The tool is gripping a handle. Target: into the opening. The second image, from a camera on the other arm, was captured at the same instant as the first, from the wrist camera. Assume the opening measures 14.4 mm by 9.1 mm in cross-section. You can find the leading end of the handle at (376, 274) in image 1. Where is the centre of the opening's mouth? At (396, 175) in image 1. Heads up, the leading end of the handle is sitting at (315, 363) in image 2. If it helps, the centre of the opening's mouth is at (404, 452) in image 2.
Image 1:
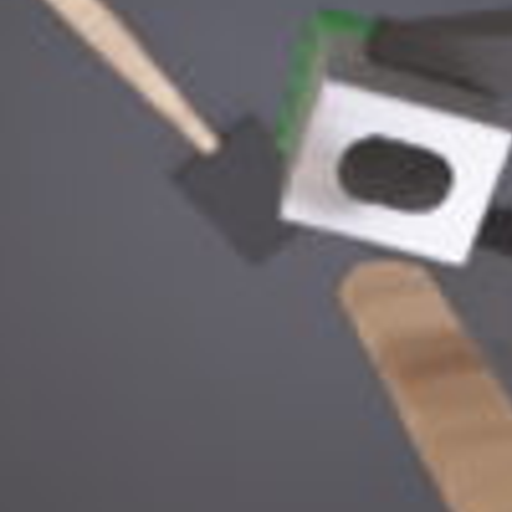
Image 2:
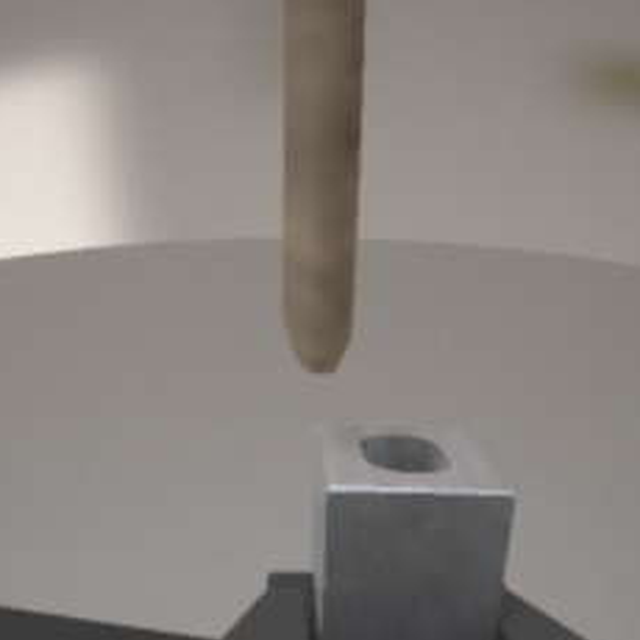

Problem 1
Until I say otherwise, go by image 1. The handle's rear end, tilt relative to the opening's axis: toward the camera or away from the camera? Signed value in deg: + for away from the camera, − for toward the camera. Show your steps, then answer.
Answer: Leading end at (376, 274)
50 mm back along its center line: (508, 499)
If it were straight, that would be at (399, 480)
The difference has a component of 40.7 px away from the camera
At about 9.96 px/mm, that's 40.7 / 9.96 = 4.1 mm
Its rear end leans asin(4.1 / 50) = 5° that way, so its leading end points toward the camera
=> +5
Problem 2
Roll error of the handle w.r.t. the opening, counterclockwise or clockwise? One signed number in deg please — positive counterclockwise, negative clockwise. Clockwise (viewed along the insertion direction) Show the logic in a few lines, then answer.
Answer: Across its leading end, its midline runs from (351, 277) to (402, 270)
Matched to the opening, that would run from (352, 269) to (401, 278)
So it's rolled about 21° counterclockwise
=> +21
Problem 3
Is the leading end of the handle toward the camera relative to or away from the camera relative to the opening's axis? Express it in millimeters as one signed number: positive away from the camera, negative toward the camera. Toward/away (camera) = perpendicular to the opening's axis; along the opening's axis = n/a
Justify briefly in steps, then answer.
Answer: Image 1: leading end at (376, 274), opening at (396, 175)
Image 2: leading end at (315, 363), opening at (404, 452)
Let g be the gap along the axis, d the offset away from image 1's camera, and s the offset to the right in image 1
s ≈ -3.8 mm
In image 1 it looks 11.2 mm out along the axis: 0.29 g + 0.96 d + 0.04 s = 11.2
In image 2 it looks 8.6 mm out along the axis: 0.96 g - 0.16 d - 0.23 s = 8.6
Solving: g = 9.5 mm, d = 8.9 mm
=> +8.9
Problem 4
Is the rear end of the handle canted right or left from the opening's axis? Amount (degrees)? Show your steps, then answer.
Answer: Leading end at (376, 274)
50 mm back along its center line: (508, 499)
If it were straight, that would be at (399, 480)
The difference has a component of 106.6 px right
At about 11.7 px/mm, that's 106.6 / 11.7 = 9.1 mm
Its rear end leans asin(9.1 / 50) = 10° that way, so its leading end points left
=> right, 10 deg
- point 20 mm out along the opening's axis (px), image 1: (405, 226)
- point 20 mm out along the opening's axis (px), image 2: (413, 266)
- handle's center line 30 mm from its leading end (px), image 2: (322, 67)
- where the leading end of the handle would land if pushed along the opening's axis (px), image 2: (313, 451)
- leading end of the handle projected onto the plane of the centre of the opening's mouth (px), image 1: (374, 247)
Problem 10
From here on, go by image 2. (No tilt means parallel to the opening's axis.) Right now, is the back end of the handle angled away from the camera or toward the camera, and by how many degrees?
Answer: Toward the camera, 11 degrees
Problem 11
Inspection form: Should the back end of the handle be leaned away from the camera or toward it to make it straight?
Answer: The back end should be leaned 11° away from the camera.
